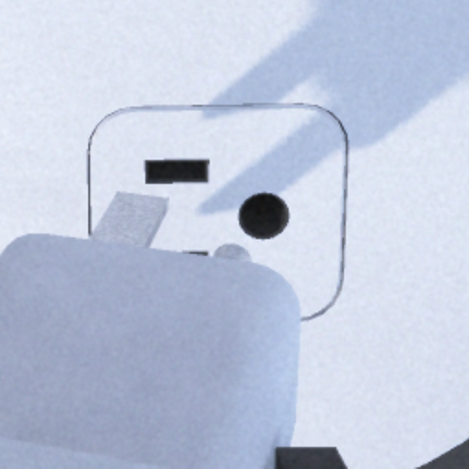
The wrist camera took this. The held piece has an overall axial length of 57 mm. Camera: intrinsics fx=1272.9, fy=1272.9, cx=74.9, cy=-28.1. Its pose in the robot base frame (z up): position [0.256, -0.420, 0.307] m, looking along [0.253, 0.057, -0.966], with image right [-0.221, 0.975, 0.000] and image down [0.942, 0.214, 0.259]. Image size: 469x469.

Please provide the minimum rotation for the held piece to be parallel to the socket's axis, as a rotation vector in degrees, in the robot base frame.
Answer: [-16, -4, 0]

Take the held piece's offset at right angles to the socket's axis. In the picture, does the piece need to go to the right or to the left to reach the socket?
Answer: It needs to go to the right.

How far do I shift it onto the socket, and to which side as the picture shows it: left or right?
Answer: 5 mm to the right

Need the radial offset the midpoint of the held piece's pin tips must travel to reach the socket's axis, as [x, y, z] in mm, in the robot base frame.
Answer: [-1.3, 4.8, 0.0]

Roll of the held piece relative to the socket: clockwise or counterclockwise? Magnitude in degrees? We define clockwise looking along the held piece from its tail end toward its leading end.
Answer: clockwise, 1°

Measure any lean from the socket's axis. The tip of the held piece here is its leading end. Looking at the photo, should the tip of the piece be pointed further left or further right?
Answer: It should be pointed further left.

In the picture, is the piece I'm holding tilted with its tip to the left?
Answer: No

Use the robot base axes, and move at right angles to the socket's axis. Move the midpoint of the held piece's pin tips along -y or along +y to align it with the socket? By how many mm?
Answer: +y, 5 mm
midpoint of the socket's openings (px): (217, 217)
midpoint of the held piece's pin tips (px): (184, 252)
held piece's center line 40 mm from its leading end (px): (94, 457)
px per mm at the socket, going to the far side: 7.2
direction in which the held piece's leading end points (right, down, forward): [0.28, -0.26, 0.92]

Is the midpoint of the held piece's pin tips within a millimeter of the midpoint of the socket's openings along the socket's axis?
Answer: no
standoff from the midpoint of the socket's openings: 9 mm
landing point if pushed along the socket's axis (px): (178, 218)
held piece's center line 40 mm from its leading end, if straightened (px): (221, 464)
